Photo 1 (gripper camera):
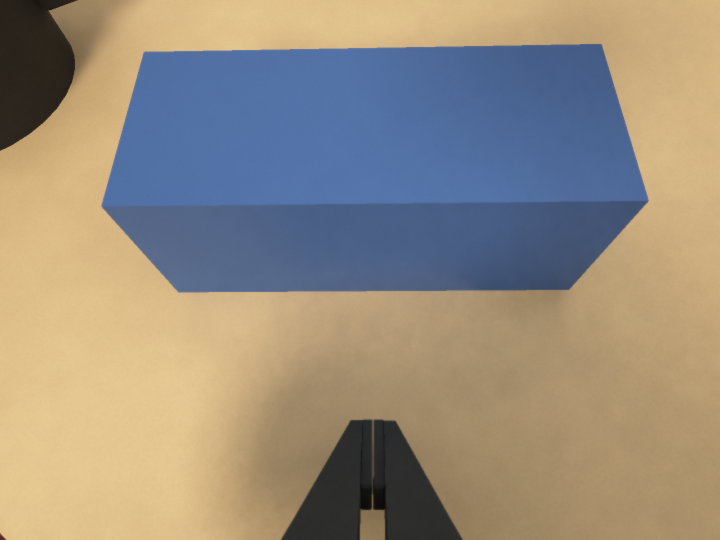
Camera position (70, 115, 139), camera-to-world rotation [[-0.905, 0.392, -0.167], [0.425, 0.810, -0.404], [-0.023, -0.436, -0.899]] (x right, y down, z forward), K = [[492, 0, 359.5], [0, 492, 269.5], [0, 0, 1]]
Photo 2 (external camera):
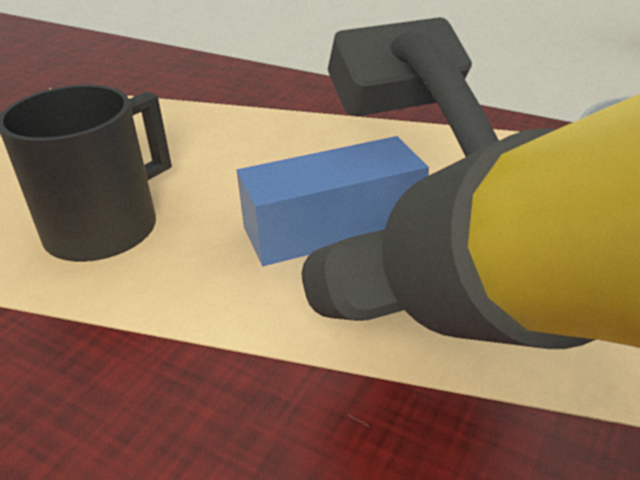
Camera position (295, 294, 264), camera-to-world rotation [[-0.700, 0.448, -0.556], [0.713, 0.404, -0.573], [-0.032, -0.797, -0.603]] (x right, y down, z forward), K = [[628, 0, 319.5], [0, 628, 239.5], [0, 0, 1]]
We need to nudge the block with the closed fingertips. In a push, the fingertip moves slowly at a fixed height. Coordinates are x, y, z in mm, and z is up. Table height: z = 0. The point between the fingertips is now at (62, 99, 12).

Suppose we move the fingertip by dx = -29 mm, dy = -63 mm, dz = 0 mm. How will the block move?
It slides along with almost no turn.
